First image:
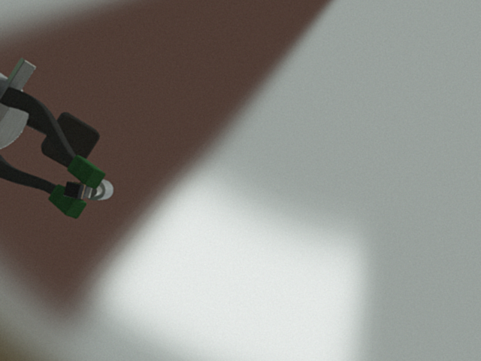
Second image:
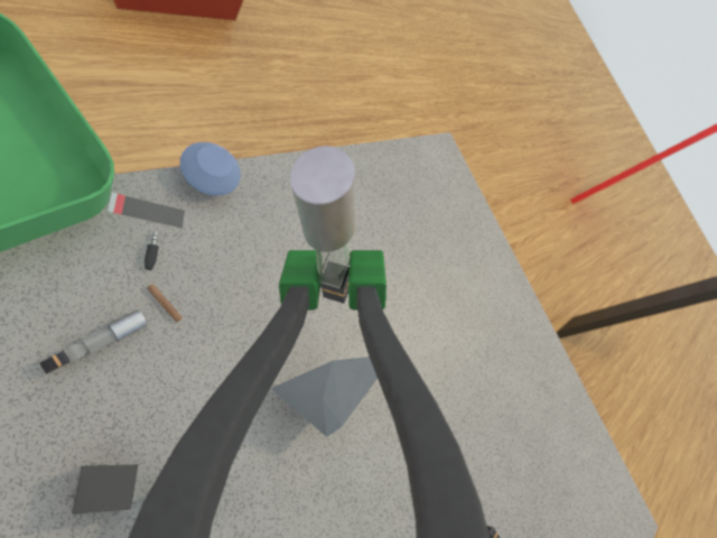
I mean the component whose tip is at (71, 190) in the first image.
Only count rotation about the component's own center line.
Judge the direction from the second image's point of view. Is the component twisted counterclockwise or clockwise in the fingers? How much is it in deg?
clockwise, 18°
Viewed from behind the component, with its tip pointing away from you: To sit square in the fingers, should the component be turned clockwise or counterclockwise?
counterclockwise
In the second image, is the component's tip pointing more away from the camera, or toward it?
away
